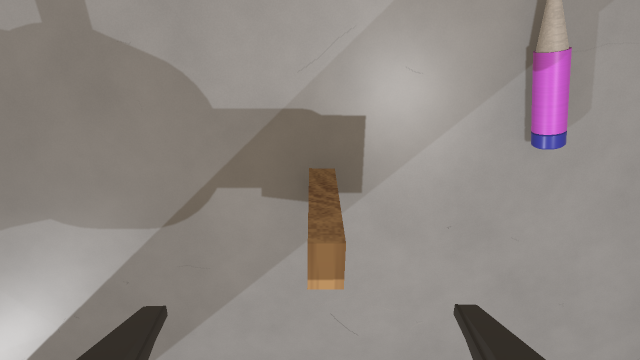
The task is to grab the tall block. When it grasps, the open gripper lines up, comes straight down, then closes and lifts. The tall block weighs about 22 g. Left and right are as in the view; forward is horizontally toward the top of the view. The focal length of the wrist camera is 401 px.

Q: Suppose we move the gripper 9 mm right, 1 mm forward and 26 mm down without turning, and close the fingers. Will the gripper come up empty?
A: Yes.

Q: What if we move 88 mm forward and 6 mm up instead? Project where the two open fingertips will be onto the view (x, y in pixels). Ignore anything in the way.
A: [113, 64] and [500, 67]

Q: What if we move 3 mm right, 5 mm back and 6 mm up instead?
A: [170, 332] and [465, 330]
